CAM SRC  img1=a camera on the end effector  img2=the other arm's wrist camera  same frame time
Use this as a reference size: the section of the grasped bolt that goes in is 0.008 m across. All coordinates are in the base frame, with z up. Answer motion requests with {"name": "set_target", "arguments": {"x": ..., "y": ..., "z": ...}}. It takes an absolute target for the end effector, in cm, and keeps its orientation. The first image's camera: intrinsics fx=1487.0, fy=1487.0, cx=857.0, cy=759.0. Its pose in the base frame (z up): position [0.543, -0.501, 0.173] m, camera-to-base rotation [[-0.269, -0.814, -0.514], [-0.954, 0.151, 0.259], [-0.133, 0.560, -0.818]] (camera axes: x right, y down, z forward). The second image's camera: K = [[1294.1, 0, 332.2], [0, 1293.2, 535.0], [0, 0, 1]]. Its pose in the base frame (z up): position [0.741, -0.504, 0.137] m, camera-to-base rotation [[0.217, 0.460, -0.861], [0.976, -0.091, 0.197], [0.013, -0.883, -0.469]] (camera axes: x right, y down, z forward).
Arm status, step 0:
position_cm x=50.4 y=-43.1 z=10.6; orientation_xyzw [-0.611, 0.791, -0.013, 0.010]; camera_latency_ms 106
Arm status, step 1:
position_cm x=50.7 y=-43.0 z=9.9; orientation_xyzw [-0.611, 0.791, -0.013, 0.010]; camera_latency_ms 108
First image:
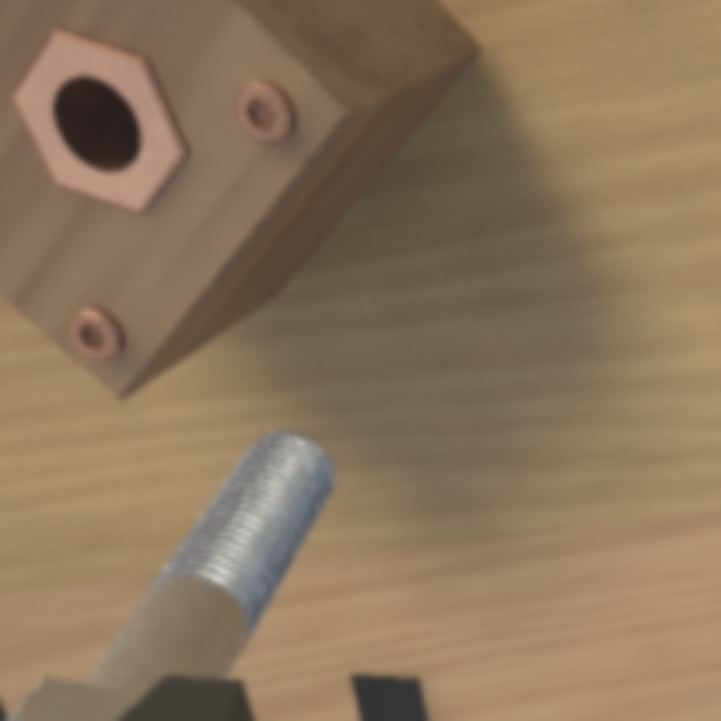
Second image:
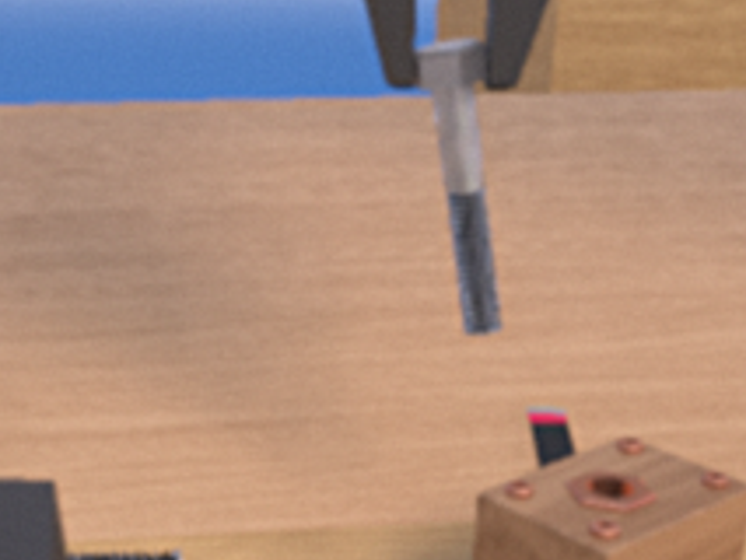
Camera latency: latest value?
108 ms
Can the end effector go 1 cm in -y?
{"name": "set_target", "arguments": {"x": 50.7, "y": -44.0, "z": 9.9}}
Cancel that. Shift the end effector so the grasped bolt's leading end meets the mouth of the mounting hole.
{"name": "set_target", "arguments": {"x": 53.7, "y": -41.3, "z": 7.7}}
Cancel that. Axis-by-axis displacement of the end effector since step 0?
x=0.3 y=0.1 z=-0.7
